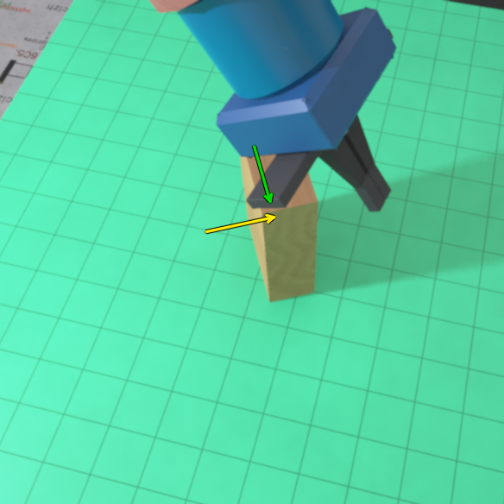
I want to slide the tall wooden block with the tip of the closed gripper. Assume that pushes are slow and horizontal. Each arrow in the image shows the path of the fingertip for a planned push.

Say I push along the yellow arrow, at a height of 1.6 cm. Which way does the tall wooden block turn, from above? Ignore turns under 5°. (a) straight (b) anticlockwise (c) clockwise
c
